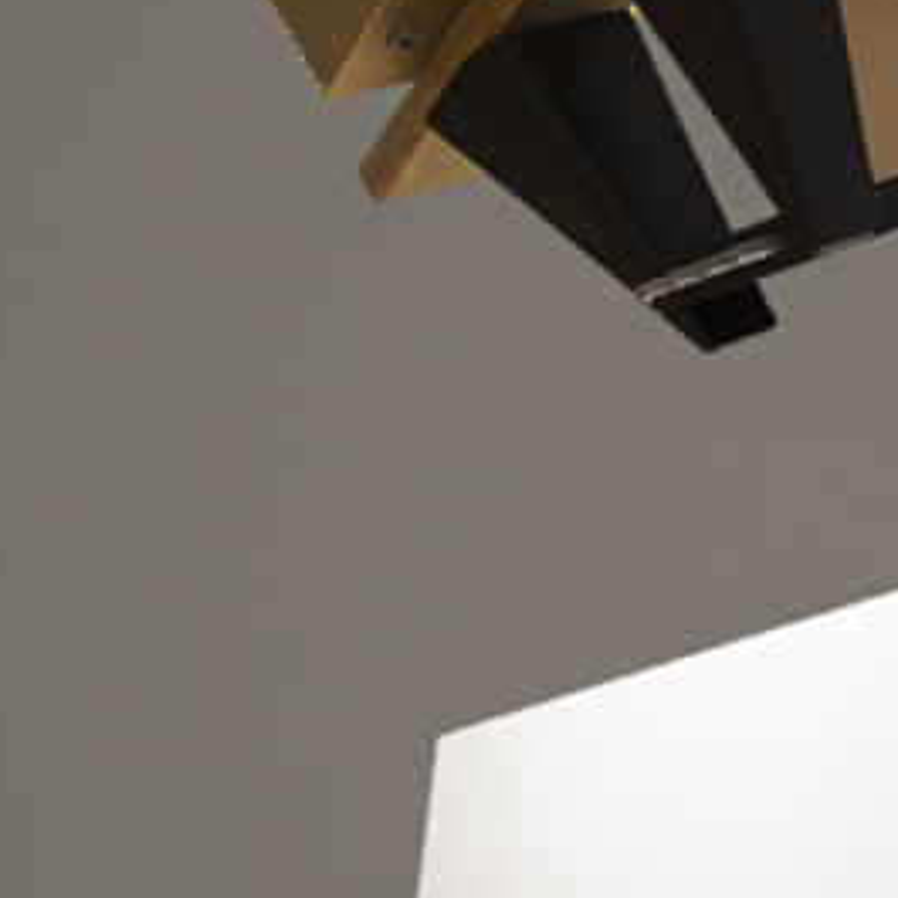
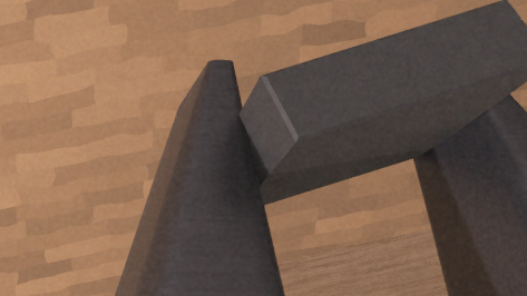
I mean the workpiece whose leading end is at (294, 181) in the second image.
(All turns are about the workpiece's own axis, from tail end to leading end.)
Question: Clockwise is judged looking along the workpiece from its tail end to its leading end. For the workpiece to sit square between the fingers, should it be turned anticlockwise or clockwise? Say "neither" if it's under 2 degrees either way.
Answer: Clockwise
